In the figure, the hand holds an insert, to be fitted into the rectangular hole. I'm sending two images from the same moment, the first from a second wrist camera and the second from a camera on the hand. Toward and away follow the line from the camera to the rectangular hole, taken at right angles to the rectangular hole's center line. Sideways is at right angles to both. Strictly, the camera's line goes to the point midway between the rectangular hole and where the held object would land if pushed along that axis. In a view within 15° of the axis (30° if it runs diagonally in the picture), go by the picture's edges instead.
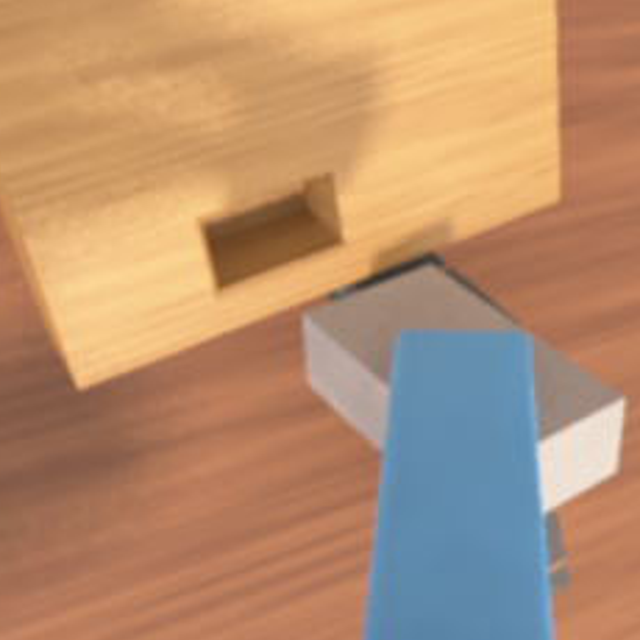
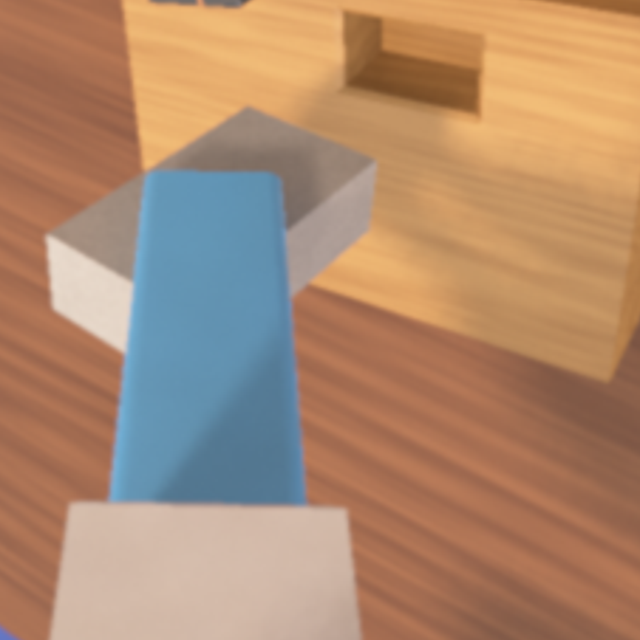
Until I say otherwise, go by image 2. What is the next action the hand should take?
Swing the insert's back end 5.5° toward the bottom of the picture and 2.8° toward the viewer, pivoting on its tip. Roll it 5.3° anticlockwise, as seen from its back end. Then slide it straight in.
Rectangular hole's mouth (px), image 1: (278, 233)
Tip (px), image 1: (370, 323)
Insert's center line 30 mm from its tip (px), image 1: (511, 436)
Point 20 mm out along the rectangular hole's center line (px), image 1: (333, 289)
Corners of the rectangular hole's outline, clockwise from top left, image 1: (202, 220), (335, 174), (347, 245), (220, 293)
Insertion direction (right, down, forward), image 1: [-0.52, -0.46, 0.72]
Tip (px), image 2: (307, 167)
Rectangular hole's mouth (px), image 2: (406, 64)
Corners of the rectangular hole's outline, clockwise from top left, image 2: (340, 13), (479, 38), (474, 118), (340, 88)
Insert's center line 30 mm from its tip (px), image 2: (159, 276)
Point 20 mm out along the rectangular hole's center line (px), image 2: (347, 122)
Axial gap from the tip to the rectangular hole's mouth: 31.9 mm
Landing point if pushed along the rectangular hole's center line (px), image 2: (406, 69)
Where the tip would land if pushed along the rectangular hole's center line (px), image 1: (276, 229)
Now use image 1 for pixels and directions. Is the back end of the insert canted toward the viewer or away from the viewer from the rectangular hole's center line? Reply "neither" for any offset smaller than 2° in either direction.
Away
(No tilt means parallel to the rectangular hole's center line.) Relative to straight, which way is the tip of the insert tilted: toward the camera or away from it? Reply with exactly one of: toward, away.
toward
